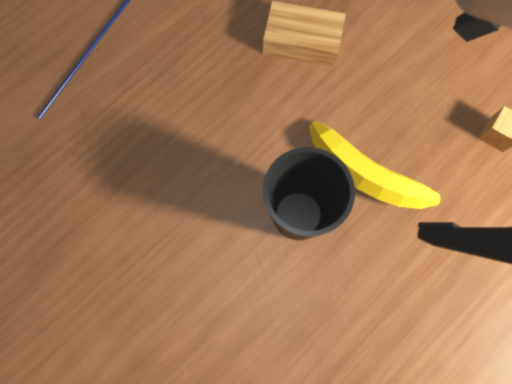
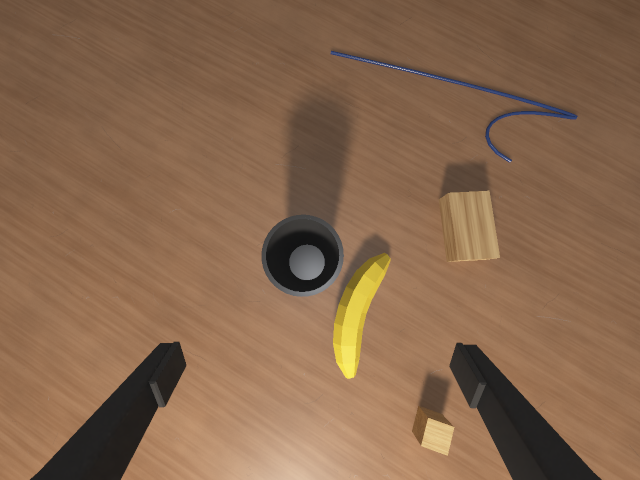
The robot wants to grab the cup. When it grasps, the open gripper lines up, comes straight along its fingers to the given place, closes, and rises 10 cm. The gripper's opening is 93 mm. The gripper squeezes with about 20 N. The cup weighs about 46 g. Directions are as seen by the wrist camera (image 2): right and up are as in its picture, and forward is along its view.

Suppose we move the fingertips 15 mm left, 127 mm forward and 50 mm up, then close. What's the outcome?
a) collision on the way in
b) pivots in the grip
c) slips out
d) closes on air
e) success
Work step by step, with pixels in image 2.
Open fingertips: [244, 226] and [358, 226]
Their height above the table: 73 mm
Way in: clear.
The fingers overlap it by 15 mm from their tips.
Width at the pads: 56 mm
Once gripped, the pads press on it about 20° from head-on.
Weight: about 46 g
Center of mass: [305, 259]
The pads can hold that.
Answer: e

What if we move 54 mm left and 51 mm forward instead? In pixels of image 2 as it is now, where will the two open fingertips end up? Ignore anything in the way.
[130, 313] and [304, 313]
